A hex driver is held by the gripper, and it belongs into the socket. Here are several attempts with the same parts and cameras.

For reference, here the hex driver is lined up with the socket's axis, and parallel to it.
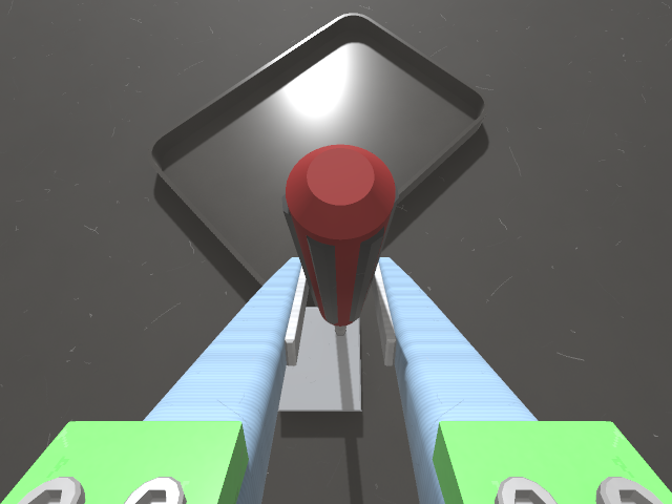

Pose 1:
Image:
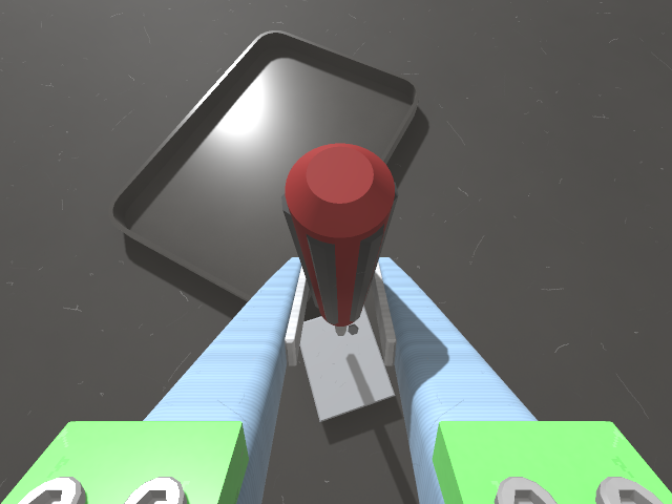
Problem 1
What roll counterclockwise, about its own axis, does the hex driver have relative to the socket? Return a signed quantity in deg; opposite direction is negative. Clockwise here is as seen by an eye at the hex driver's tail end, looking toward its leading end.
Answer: -17

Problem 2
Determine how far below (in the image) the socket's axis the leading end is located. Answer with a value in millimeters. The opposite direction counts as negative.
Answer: 2.1

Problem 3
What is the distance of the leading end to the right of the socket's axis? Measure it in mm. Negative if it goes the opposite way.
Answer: -6.4

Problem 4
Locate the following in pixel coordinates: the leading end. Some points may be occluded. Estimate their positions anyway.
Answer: (340, 331)

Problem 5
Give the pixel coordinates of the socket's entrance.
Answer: (353, 329)

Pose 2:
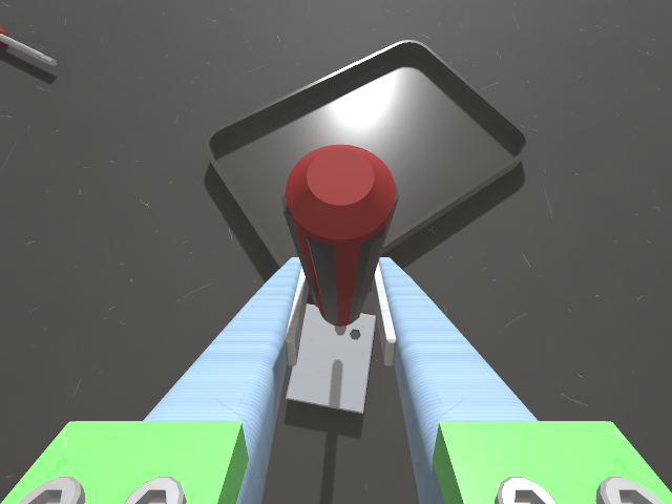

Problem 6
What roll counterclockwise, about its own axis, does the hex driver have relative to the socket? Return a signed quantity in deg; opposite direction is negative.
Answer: 10

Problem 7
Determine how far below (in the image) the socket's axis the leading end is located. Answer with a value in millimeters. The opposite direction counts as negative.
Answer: -0.3

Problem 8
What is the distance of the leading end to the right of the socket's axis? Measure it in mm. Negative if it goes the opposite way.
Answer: -7.8

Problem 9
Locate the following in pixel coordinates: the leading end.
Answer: (340, 330)

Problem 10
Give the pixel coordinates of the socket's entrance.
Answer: (355, 334)

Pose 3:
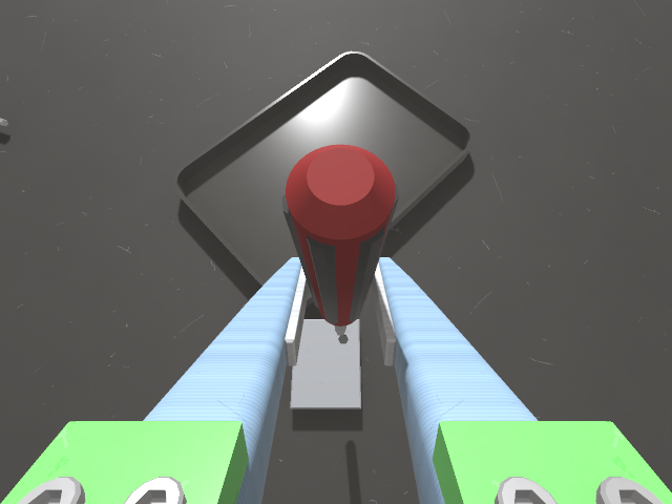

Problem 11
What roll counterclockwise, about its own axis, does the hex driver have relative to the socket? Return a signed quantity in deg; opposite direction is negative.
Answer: 0

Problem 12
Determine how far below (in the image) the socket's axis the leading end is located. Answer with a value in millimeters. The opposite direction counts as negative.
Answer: -0.9

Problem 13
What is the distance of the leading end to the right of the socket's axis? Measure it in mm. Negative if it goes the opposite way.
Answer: -1.6

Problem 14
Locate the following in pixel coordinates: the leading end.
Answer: (340, 330)

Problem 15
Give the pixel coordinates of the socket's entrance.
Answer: (343, 339)

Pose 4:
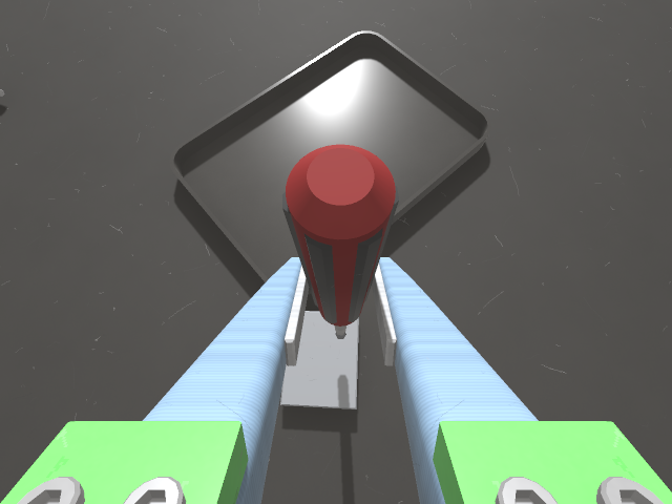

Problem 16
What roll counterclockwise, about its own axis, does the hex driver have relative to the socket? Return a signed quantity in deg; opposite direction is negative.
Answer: 0

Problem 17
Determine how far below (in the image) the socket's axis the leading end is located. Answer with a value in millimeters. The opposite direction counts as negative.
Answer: 0.0

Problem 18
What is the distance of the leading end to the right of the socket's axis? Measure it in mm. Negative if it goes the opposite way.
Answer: -0.1

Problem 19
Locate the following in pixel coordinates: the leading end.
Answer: (340, 330)

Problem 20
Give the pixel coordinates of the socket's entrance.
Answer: (340, 334)

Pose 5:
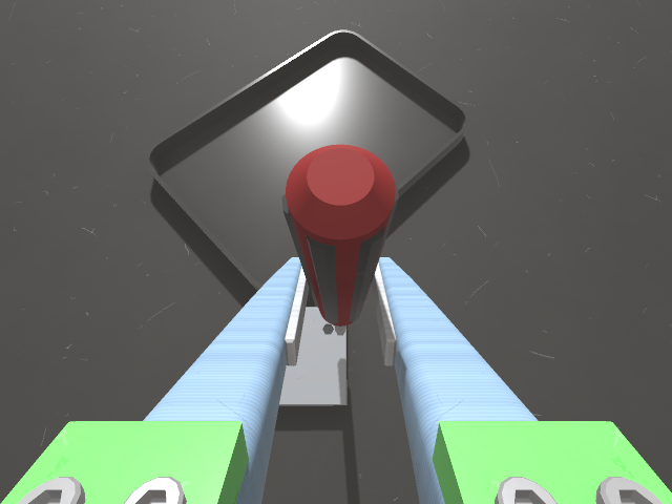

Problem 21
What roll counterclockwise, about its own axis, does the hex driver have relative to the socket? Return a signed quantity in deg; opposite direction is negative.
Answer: 0

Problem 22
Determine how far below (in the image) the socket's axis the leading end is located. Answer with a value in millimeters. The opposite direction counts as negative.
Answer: 2.2

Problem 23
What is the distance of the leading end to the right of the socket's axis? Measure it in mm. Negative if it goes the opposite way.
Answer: 6.1

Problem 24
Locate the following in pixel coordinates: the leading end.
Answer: (340, 330)

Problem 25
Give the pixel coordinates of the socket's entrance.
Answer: (328, 329)

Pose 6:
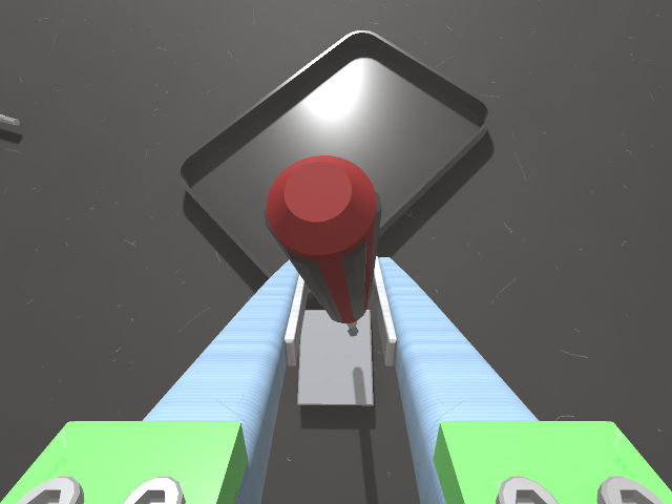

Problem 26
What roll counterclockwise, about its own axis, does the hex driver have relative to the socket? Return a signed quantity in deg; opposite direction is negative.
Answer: 0

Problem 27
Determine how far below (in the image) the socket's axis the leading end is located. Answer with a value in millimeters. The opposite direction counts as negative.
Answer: -1.7

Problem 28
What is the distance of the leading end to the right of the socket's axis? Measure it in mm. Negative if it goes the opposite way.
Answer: -0.1

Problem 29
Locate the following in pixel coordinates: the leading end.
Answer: (351, 323)

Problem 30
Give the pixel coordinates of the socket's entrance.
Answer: (353, 331)

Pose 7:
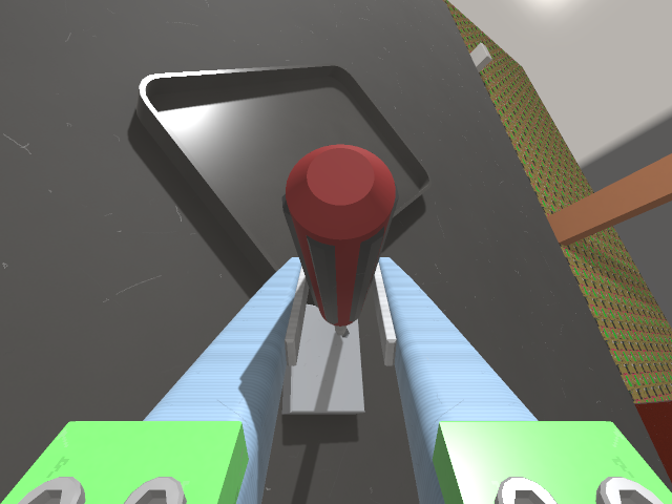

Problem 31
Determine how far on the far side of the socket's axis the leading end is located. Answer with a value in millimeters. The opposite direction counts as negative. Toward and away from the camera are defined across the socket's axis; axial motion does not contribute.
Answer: -3.3

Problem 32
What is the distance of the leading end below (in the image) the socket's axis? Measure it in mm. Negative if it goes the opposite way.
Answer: -1.8

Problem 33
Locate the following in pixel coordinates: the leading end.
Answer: (340, 330)

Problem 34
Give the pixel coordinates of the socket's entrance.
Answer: (344, 332)
